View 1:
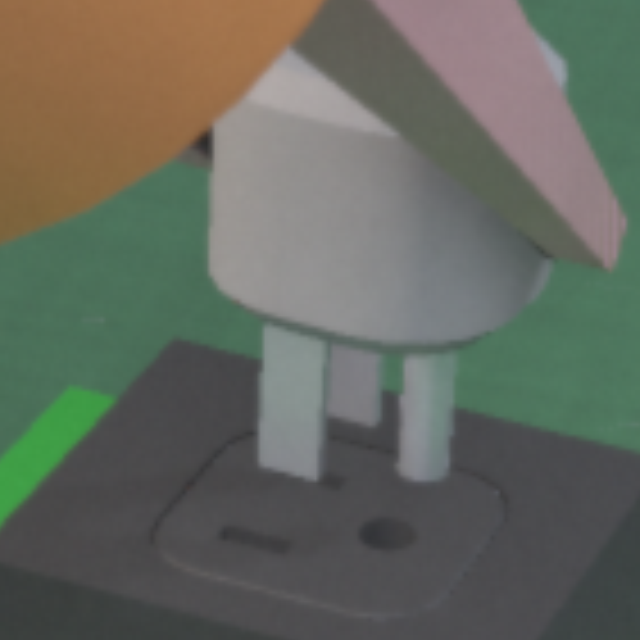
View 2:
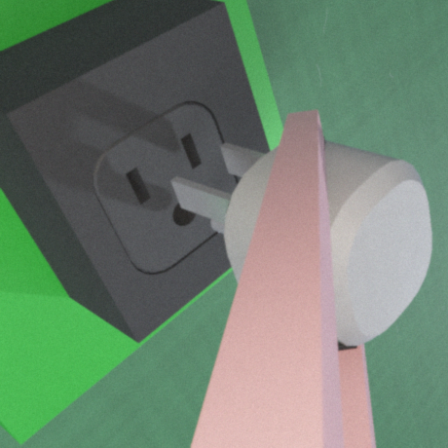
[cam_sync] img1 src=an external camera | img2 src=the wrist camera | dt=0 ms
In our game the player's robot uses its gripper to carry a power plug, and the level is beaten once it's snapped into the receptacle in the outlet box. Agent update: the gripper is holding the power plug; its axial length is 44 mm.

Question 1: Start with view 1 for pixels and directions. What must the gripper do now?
Swing the power plug's tail end 4° towards the camera, pivoting on its tip. Roll it 2° counterclockwise, as seen from its tail end. Move the power plug 3 mm left and 3 mm towards the camera. Then slide it straight in.
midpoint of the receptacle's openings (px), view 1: (331, 519)
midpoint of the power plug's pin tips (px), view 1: (367, 459)
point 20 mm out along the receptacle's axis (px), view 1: (335, 341)
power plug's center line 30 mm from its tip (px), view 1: (384, 176)
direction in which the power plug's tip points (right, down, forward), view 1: [-0.05, 0.88, 0.48]
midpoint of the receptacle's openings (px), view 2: (174, 189)
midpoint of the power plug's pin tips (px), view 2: (209, 195)
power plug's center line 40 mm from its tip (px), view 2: (374, 252)
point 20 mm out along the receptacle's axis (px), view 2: (242, 219)
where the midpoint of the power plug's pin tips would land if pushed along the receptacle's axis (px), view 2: (192, 188)
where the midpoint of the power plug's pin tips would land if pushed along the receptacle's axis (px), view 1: (365, 506)
